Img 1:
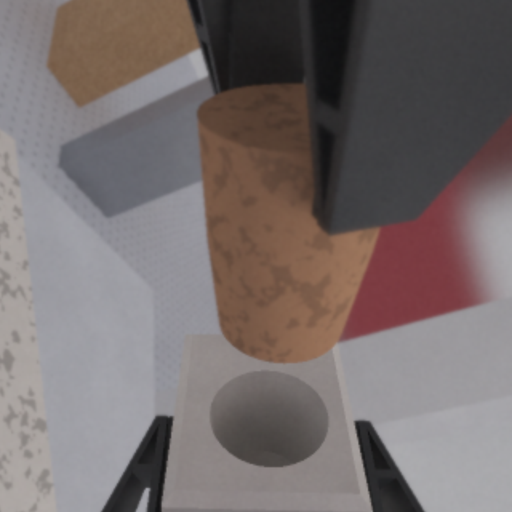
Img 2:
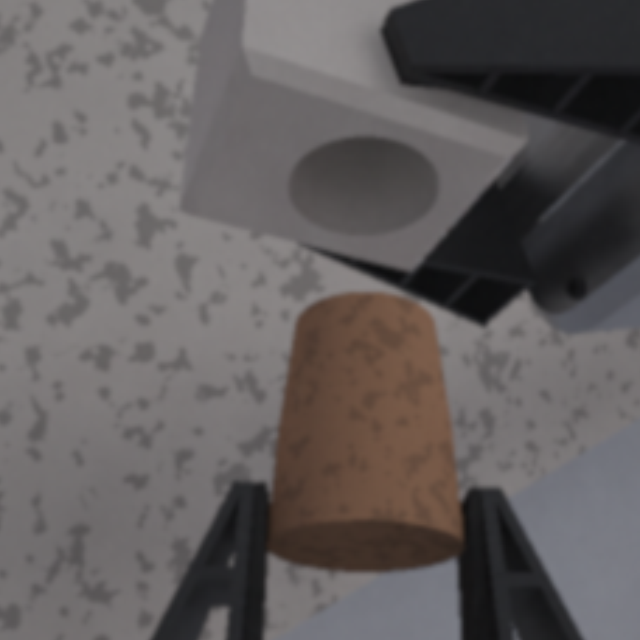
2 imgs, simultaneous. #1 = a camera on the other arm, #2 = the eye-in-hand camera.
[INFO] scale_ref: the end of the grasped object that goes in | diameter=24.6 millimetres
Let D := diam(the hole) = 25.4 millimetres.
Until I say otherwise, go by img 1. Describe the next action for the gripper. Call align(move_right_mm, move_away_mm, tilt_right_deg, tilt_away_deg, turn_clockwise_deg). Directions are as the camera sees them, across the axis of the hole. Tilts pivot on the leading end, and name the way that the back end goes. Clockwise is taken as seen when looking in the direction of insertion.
align(-0.1, 0.0, 0, 0, 0)
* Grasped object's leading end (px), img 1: x=280, y=319
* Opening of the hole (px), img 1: x=268, y=414
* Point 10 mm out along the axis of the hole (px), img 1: x=272, y=383
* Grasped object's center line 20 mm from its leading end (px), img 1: x=291, y=213
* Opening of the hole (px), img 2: x=363, y=190
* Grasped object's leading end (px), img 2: x=365, y=329
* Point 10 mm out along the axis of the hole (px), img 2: x=364, y=238
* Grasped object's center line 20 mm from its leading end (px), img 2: x=364, y=453
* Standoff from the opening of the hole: 27.1 mm
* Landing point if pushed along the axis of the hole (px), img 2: x=363, y=190
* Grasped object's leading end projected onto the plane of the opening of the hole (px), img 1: x=269, y=414
